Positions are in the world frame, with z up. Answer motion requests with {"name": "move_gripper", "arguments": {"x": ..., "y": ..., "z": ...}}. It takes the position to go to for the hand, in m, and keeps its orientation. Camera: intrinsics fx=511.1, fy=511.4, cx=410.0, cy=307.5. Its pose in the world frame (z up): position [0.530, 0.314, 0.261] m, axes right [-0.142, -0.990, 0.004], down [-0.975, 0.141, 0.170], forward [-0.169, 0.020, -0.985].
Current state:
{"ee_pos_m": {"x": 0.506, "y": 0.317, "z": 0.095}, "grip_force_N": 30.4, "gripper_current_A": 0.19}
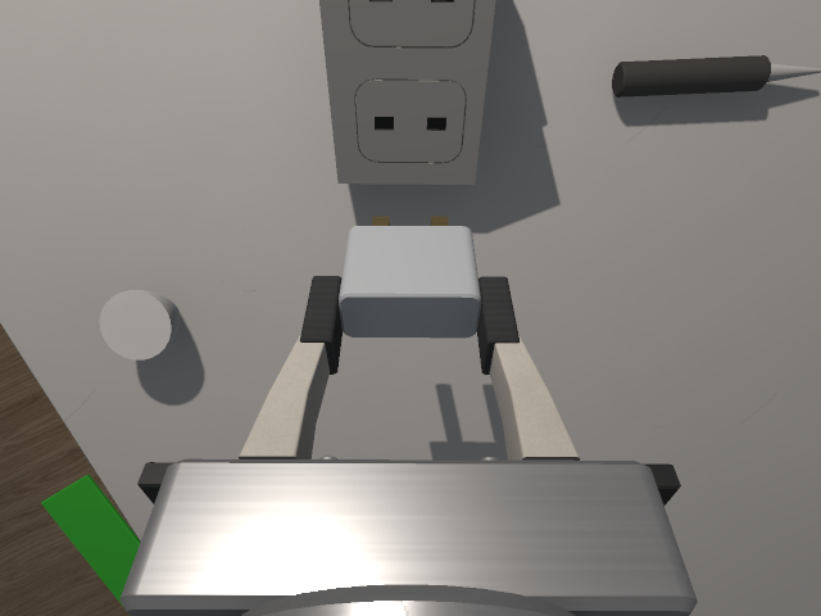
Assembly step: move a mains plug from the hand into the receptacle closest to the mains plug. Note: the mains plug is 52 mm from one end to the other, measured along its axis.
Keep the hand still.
{"name": "move_gripper", "arguments": {"x": 0.506, "y": 0.317, "z": 0.095}}

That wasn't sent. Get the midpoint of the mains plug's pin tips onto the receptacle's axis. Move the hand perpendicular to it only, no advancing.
{"name": "move_gripper", "arguments": {"x": 0.519, "y": 0.315, "z": 0.104}}
